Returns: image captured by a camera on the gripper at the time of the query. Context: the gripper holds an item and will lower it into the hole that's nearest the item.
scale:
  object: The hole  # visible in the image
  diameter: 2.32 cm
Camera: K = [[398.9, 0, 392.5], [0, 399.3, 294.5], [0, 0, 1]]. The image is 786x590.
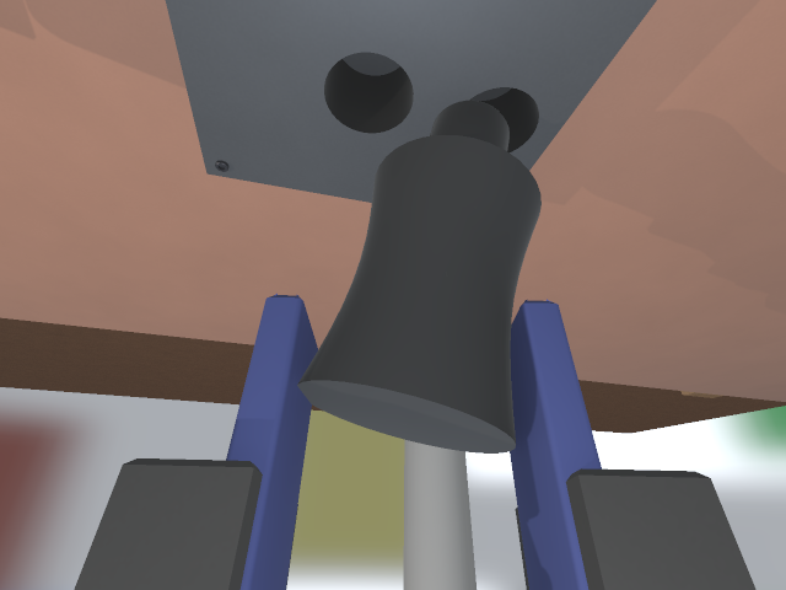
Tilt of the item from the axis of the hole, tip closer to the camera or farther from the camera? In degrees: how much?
Farther, 5°
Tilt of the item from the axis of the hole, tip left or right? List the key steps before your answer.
Tip at (470, 133)
50 mm back along its center line: (433, 288)
If it were straight, that would be at (486, 296)
The difference has a component of 50.2 px left
At about 4.66 px/mm, that's 50.2 / 4.66 = 10.8 mm
Its back end leans asin(10.8 / 50) = 12° that way, so its tip points right
So: Right
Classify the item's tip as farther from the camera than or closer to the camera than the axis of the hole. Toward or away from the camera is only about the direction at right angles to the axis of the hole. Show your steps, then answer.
Tip at (470, 133), hole at (495, 125)
Gap along the axis ≈ 3.5 mm
Pushed straight in, it lands at (469, 124)
Its miss has a component of 6.5 px closer to the camera
Scale that way ≈ 2.92 px/mm
Offset = 6.5 / 2.92 = 2.2 mm
So: Closer
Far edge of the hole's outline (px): (497, 156)
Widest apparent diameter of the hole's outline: 89 px
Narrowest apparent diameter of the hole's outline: 66 px
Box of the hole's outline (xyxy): [453, 87, 538, 157]
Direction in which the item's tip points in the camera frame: [0.25, -0.85, 0.46]
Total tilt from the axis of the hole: 13°
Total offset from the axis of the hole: 7.1 mm
